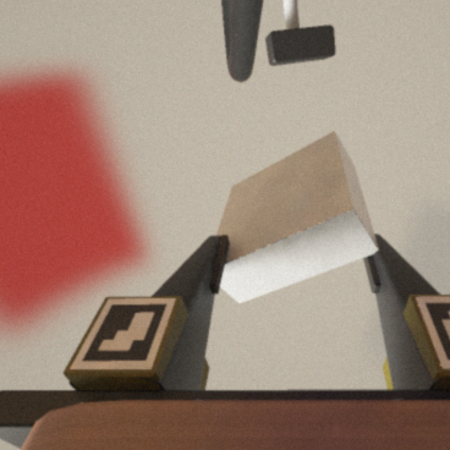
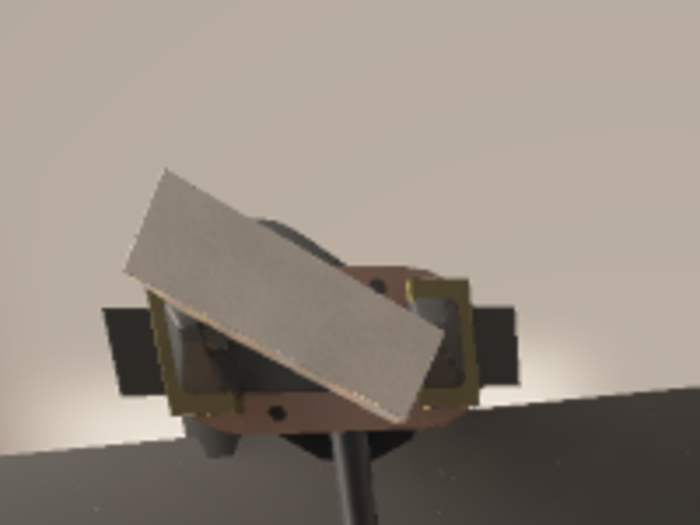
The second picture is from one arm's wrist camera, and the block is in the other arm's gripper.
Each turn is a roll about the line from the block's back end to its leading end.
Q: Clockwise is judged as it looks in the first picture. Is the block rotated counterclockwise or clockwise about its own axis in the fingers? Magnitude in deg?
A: 30.6 deg counterclockwise
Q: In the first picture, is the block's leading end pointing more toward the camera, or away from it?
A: Away
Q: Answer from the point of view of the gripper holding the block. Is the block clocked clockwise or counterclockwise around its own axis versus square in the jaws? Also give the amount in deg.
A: 30.6 deg counterclockwise
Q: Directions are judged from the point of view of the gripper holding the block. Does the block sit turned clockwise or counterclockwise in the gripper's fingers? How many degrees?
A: 30.6 deg counterclockwise
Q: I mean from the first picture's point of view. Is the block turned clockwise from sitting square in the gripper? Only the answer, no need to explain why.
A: No
